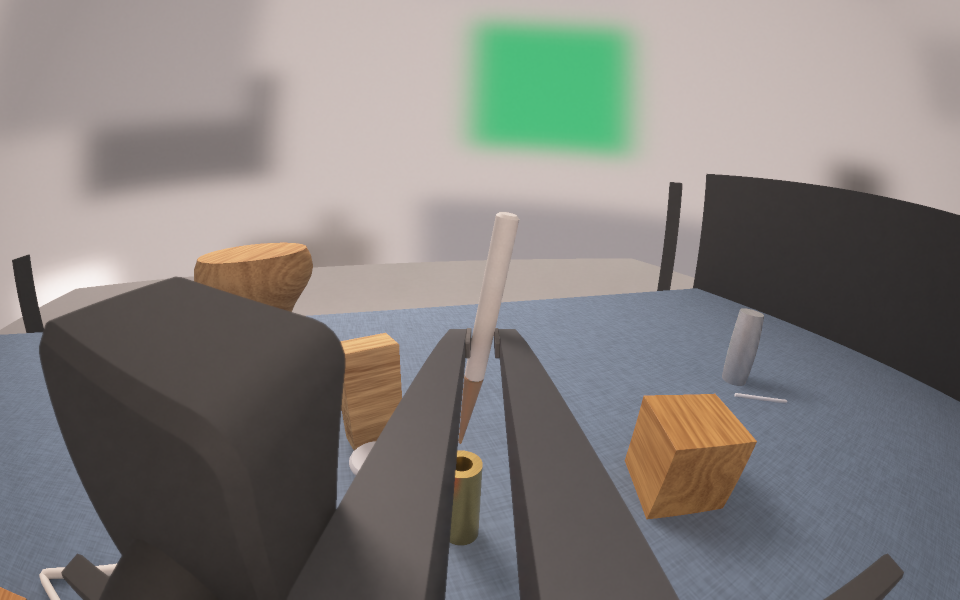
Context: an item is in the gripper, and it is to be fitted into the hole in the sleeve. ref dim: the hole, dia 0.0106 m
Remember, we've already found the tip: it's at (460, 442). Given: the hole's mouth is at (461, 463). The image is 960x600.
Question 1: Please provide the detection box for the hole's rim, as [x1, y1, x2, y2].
[450, 456, 472, 471]
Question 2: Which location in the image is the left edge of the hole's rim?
(450, 463)
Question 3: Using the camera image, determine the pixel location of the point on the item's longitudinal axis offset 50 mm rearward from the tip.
(479, 350)
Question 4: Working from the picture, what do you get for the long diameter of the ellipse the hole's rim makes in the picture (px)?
23 px
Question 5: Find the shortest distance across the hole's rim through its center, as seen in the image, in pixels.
15 px
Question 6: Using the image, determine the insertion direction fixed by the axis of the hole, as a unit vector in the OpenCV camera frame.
[-0.04, 0.96, 0.29]
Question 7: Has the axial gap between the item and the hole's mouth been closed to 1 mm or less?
no
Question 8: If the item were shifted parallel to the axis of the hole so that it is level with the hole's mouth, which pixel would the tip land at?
(459, 463)
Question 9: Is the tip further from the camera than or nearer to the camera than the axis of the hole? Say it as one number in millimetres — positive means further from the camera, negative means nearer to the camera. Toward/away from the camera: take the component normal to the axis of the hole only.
+0.3
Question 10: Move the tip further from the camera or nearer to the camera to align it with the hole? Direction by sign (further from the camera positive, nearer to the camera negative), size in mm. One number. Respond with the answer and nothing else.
-0.3
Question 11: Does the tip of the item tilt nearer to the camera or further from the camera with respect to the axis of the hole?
further
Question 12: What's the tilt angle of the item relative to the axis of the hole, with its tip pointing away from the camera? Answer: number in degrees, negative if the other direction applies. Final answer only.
+8
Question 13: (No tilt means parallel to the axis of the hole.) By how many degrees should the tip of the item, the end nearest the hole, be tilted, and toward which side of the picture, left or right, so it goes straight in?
8° to the right
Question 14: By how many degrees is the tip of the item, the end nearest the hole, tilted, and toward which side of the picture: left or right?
8° to the left
